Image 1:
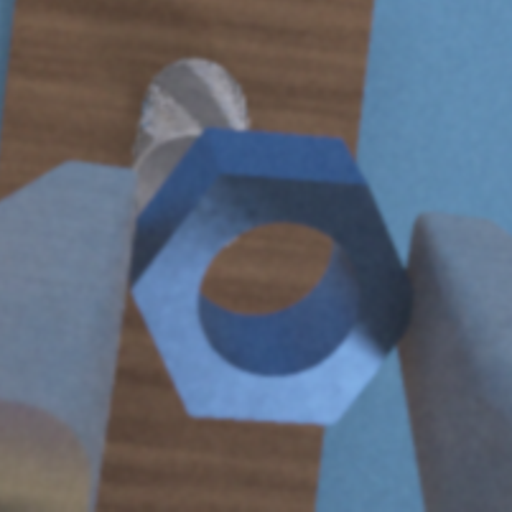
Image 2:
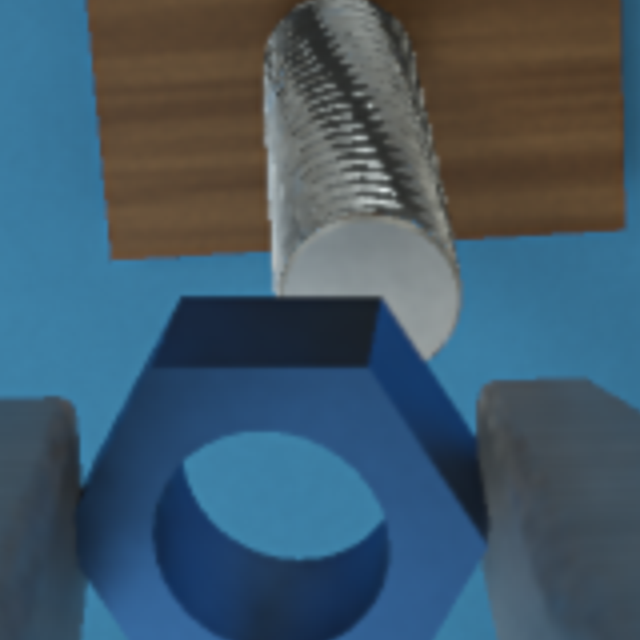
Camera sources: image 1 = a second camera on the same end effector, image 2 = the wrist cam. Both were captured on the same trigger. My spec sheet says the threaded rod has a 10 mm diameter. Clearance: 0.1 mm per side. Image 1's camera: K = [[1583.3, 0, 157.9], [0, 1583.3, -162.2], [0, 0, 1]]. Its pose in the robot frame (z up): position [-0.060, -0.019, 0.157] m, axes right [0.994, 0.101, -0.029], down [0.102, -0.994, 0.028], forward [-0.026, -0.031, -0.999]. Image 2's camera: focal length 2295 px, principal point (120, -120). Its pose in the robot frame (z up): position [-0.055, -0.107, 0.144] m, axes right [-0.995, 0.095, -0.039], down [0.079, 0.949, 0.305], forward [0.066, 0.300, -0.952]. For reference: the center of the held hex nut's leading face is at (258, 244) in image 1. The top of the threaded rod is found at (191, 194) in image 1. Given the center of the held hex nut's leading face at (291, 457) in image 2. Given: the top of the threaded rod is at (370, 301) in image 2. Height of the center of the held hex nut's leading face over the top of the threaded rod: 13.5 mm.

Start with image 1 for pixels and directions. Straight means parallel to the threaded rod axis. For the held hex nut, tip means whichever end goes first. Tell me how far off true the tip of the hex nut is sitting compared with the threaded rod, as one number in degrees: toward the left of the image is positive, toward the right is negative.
7°
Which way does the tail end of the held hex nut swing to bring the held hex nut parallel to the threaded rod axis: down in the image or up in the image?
Up
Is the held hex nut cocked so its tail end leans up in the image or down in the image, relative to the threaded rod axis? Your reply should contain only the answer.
Down
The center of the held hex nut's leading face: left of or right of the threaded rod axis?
Right
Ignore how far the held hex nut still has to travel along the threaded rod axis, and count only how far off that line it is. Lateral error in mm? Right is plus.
4.6 mm
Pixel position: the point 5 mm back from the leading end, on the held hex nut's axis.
(269, 276)
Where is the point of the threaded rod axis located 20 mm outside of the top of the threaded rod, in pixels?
(189, 274)
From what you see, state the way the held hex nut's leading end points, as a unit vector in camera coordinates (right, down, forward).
[-0.09, -0.16, 0.98]
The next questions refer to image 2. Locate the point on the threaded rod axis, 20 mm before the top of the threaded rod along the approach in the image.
(399, 520)
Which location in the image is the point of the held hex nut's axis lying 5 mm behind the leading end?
(279, 506)
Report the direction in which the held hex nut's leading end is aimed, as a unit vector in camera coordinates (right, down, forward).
[0.18, -0.19, 0.96]
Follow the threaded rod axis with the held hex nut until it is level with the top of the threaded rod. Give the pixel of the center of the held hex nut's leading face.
(283, 316)
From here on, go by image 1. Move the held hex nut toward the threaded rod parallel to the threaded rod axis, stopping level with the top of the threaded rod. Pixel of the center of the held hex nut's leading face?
(252, 193)
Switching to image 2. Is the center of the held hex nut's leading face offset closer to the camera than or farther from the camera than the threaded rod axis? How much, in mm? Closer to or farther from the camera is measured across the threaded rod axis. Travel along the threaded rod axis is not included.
Farther, 0.5 mm
